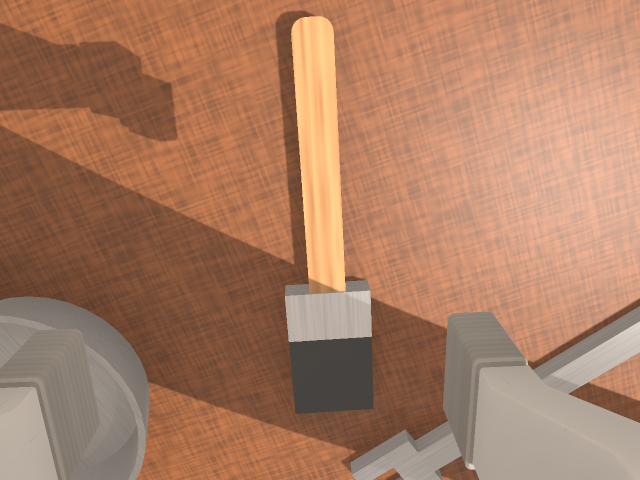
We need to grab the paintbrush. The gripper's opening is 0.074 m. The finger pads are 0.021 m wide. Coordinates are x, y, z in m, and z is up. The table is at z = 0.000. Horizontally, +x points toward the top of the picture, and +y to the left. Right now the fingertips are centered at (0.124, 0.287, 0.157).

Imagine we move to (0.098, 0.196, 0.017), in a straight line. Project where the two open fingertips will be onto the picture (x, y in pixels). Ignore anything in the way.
(402, 252) and (556, 246)

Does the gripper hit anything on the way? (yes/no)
no

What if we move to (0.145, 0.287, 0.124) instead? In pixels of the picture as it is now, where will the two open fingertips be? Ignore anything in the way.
(129, 232) and (419, 221)
